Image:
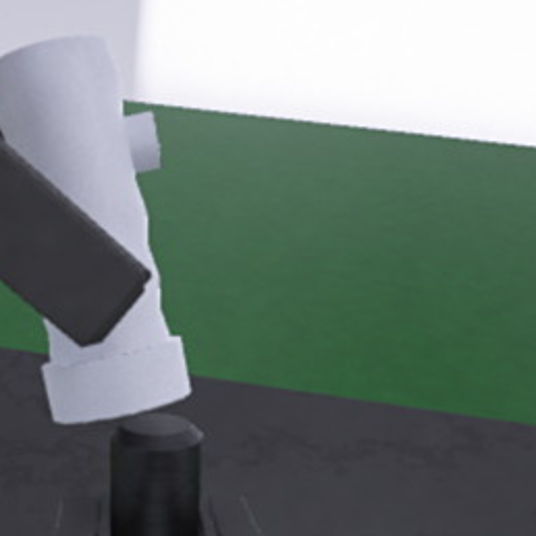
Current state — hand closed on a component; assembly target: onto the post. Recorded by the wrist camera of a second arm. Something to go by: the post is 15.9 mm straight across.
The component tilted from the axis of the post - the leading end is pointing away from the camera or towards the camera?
towards

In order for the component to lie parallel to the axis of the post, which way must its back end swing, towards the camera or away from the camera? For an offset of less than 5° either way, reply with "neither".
towards

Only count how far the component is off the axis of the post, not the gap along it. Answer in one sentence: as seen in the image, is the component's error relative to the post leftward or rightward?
Its error is leftward.

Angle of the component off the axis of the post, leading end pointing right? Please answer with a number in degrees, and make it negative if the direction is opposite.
+12

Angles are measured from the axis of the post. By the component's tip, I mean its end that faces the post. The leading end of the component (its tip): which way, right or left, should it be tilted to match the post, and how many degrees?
Left, 12°

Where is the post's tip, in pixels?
(156,424)

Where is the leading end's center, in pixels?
(122,406)

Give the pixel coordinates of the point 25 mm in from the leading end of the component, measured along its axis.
(90,255)

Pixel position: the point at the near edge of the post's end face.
(156,435)

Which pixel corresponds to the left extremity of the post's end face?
(121,423)

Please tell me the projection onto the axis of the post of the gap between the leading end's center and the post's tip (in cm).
0.30

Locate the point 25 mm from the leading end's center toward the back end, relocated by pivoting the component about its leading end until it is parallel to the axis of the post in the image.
(122,253)

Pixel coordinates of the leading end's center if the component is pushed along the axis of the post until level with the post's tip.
(121,423)
